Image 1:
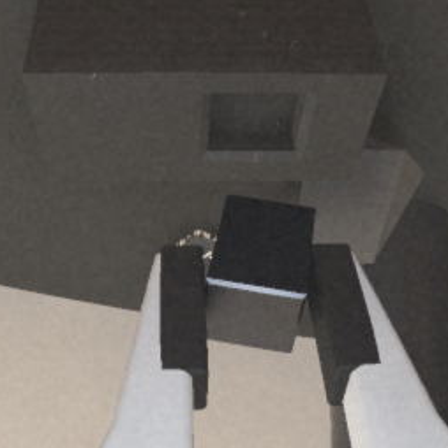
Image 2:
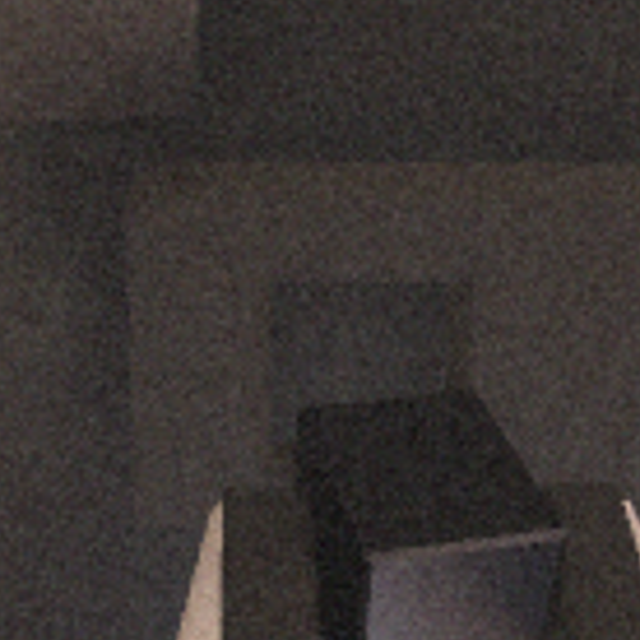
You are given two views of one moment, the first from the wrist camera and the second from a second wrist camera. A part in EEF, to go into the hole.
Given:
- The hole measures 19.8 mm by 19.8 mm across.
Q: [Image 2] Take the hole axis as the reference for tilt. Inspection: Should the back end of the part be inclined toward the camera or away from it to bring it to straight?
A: The back end should be inclined 18° toward the camera.
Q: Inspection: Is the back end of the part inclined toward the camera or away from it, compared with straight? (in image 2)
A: The back end is inclined 18° away from the camera.
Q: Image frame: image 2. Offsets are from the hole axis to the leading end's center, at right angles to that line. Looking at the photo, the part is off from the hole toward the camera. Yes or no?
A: No
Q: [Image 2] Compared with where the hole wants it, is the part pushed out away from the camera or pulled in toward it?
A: Pushed out
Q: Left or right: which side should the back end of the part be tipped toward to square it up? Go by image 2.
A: Left
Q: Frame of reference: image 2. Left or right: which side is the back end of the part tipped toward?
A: Right
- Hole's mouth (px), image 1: (255, 129)
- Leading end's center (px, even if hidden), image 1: (266, 230)
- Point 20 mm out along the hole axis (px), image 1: (262, 209)
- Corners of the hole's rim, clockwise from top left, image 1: (211, 98), (308, 99), (295, 157), (207, 157)
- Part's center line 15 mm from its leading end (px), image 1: (256, 289)
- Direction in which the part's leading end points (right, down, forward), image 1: [0.21, -0.61, 0.77]
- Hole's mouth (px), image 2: (362, 376)
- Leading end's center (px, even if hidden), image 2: (379, 472)
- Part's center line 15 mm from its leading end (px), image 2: (430, 573)
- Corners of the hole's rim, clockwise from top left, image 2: (270, 286), (457, 286), (450, 463), (270, 464)
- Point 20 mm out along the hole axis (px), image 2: (377, 434)
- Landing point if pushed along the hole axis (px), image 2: (360, 391)
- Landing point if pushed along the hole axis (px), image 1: (257, 124)
